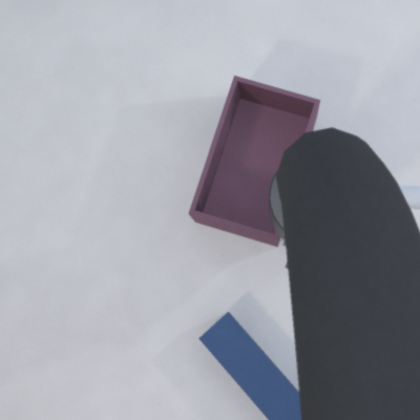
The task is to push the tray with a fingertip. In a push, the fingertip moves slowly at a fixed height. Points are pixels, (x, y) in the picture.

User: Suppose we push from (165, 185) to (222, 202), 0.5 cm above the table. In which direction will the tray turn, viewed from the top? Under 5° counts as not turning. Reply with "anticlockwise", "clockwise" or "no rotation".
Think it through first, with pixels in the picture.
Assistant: In the picture, it goes mostly right.
The center of mass is at (256, 164).
The push's line passes below the center of mass.
Pushing right, below the center of mass, turns it counterclockwise.
Answer: anticlockwise
